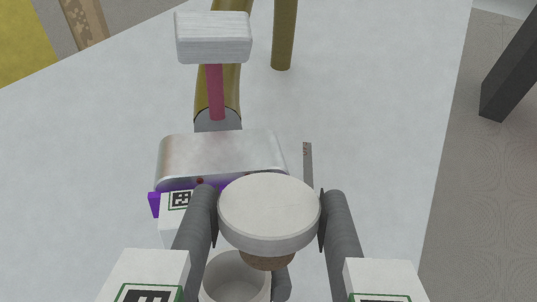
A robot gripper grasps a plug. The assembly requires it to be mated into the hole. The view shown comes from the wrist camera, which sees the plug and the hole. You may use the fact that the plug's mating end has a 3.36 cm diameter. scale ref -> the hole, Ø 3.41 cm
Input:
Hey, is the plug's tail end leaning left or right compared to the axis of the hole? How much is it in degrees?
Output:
Right, 0.3°
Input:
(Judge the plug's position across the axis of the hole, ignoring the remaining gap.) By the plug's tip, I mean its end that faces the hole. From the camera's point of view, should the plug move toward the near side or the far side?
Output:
Toward the far side.
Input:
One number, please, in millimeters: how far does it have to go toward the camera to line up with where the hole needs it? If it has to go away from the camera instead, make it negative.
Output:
-1 mm
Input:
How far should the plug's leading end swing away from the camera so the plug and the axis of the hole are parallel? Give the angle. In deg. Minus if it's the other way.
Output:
2.3
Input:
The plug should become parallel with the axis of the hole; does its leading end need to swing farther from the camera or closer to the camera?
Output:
Farther
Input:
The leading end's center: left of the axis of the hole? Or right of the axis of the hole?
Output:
Right
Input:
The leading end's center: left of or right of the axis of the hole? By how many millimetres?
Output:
Right, 17 mm
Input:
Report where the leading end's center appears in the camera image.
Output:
(267, 247)
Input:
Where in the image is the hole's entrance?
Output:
(234, 275)
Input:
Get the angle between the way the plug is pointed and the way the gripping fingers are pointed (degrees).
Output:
90.0°
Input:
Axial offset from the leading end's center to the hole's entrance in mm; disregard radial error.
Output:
23 mm
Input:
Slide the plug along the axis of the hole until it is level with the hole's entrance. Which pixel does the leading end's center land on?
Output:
(266, 276)
